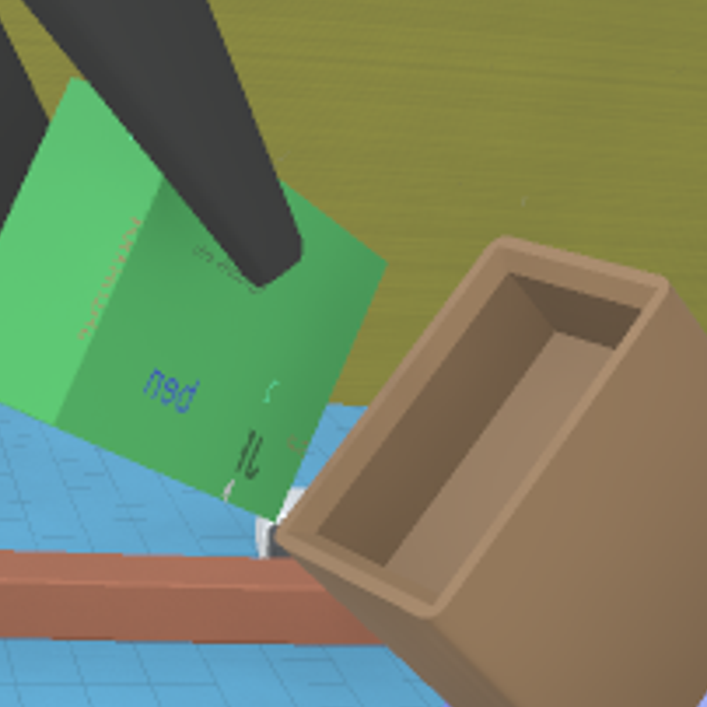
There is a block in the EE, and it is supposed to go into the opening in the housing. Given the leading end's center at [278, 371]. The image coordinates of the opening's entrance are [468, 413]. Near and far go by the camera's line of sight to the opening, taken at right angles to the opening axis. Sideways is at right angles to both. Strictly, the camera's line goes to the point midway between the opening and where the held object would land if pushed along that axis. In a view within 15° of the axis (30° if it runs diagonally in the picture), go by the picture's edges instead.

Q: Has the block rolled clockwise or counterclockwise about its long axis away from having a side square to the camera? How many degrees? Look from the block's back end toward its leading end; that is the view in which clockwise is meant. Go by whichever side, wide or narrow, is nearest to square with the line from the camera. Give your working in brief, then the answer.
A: Across its leading end, its midline runs from [222, 500] to [333, 244]
Square to the camera, that would run from [207, 492] to [348, 251]
So it's rolled about 8° counterclockwise
Answer: counterclockwise, 8°
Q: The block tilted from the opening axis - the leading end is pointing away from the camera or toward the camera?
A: away
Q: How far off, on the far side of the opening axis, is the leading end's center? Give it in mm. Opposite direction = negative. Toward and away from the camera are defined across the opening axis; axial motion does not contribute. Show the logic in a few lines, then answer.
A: Leading end at [278, 371], opening at [468, 413]
Gap along the axis ≈ 12.8 mm
Pushed straight in, it lands at [340, 436]
Its miss has a component of 70.2 px away from the camera
Scale that way ≈ 5.54 px/mm
Offset = 70.2 / 5.54 = 12.7 mm
Answer: 12.7
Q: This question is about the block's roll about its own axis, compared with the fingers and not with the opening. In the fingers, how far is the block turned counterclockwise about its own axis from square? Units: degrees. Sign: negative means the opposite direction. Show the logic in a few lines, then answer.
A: Across its leading end, its midline runs from [222, 500] to [333, 244]
Square in the fingers, that would run from [261, 508] to [293, 239]
So it's rolled about 19° clockwise
Answer: -19
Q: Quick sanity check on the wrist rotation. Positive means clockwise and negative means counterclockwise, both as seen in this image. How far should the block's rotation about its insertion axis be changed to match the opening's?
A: 5°
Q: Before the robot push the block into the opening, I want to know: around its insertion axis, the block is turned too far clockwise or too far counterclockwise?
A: Too far counterclockwise
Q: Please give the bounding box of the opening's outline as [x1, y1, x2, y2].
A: [305, 261, 635, 585]
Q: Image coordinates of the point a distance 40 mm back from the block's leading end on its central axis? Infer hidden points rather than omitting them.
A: [87, 260]
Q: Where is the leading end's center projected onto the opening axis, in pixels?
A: [408, 344]
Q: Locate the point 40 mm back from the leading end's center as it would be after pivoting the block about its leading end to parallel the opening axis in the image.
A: [54, 138]
